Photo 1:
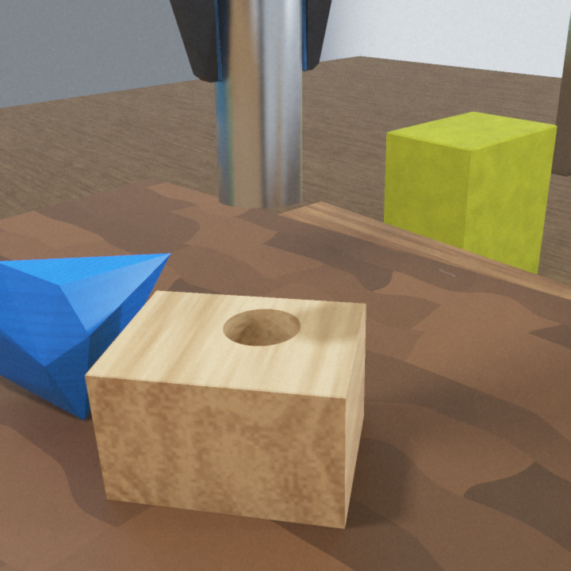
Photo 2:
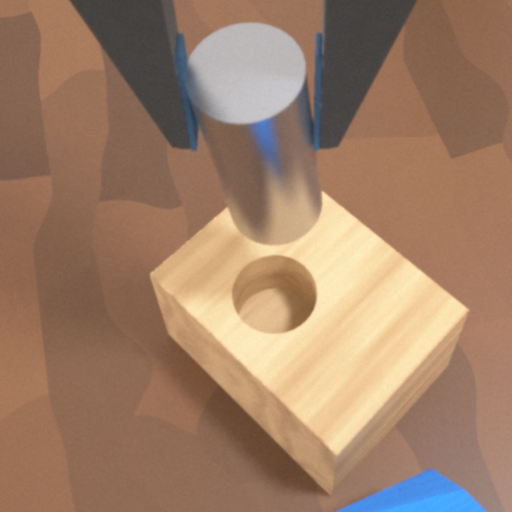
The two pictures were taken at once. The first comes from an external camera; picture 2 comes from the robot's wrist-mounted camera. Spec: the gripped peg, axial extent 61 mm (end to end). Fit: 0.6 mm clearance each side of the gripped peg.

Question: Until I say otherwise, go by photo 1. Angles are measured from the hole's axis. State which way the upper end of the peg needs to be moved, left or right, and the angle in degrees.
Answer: Left, 2 degrees

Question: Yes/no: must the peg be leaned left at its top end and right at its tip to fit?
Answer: yes

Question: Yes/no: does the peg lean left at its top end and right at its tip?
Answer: no

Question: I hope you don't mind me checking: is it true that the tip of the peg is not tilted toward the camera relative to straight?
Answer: No

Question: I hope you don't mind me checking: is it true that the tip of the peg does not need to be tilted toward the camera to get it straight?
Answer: Yes

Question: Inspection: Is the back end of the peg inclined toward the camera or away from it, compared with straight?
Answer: The back end is inclined 6° away from the camera.

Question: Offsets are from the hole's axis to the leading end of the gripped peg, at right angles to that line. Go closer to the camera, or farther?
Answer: Farther.

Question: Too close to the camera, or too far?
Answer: Too close.

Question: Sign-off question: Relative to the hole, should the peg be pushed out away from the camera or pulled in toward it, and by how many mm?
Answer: Out away from the camera, 5.0 mm

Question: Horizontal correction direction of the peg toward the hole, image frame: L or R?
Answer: L

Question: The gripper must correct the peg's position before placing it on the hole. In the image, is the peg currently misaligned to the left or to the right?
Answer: To the right
